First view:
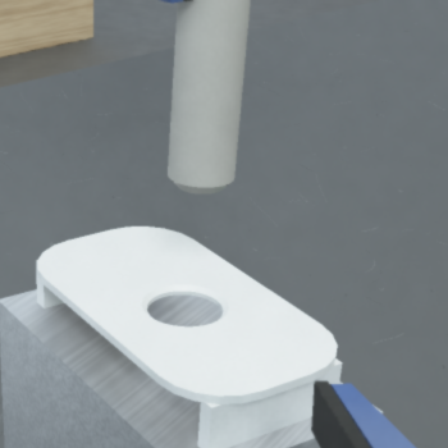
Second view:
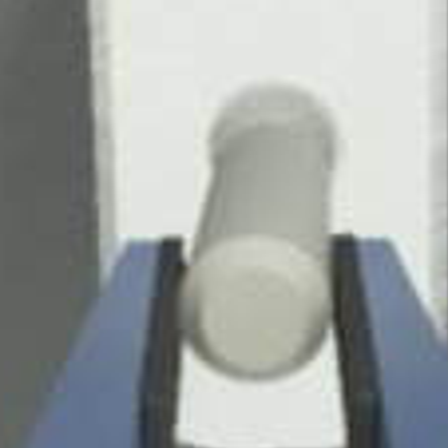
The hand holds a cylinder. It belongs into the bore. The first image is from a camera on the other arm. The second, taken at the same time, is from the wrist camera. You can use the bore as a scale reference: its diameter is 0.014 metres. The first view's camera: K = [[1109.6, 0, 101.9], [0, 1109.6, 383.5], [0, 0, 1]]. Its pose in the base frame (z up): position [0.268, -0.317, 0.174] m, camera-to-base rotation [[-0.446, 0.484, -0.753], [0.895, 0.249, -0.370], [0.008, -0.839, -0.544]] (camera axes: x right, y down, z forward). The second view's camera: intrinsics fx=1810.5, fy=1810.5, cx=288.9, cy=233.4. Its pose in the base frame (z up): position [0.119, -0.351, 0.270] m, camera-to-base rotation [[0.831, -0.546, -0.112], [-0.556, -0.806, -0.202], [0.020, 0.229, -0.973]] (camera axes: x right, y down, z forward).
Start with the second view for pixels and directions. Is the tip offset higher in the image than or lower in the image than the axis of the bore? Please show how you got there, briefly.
Tip at [271, 177], bore at [271, 152]
Gap along the axis ≈ 24.1 mm
Pushed straight in, it lands at [269, 132]
Its miss has a component of 19.9 px up in the image
Scale that way ≈ 9.04 px/mm
Offset = 19.9 / 9.04 = 2.2 mm
Final answer: Higher

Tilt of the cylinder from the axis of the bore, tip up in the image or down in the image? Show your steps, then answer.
Tip at [271, 177]
30 mm back along its center line: [261, 263]
If it were straight, that would be at [275, 251]
The difference has a component of 12.1 px down in the image
At about 12.15 px/mm, that's 12.1 / 12.15 = 1.0 mm
Its rear end leans asin(1.0 / 30) = 2° that way, so its tip points up in the image
Final answer: Up

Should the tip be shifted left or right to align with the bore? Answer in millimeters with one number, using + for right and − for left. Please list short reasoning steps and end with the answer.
Tip at [271, 177], bore at [271, 152]
Gap along the axis ≈ 24.1 mm
Pushed straight in, it lands at [269, 132]
Its miss has a component of 1.9 px left
Scale that way ≈ 9.17 px/mm
Offset = 1.9 / 9.17 = 0.2 mm
Final answer: 0.2

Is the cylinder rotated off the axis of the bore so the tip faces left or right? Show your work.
Tip at [271, 177]
30 mm back along its center line: [261, 263]
If it were straight, that would be at [275, 251]
The difference has a component of 14.7 px left
At about 12.53 px/mm, that's 14.7 / 12.53 = 1.2 mm
Its rear end leans asin(1.2 / 30) = 2° that way, so its tip points right
Final answer: Right
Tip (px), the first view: [200, 186]
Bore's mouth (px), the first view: [185, 305]
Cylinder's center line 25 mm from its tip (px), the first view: [211, 36]
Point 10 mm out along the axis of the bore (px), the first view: [187, 255]
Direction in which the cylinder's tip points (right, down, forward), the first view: [-0.03, 0.86, 0.50]
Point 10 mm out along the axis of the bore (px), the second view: [272, 170]
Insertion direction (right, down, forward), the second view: [-0.02, -0.23, 0.97]
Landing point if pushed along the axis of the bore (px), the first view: [192, 309]
